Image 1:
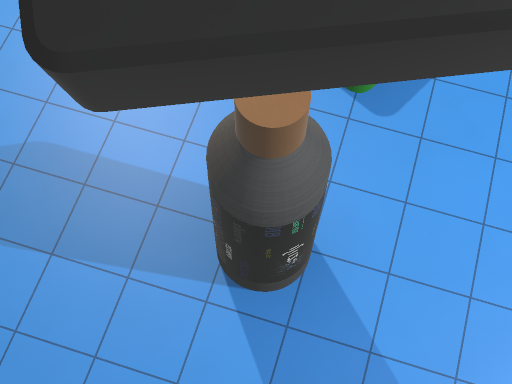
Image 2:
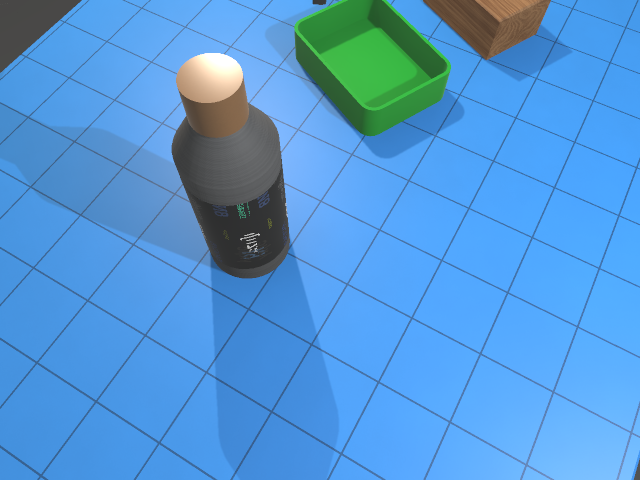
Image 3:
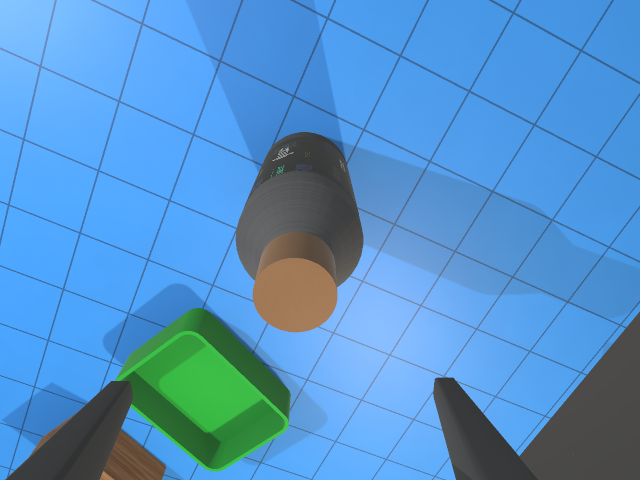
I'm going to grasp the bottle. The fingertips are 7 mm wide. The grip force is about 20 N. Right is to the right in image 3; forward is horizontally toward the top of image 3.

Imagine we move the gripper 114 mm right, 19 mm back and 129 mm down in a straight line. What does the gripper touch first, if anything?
The bottle
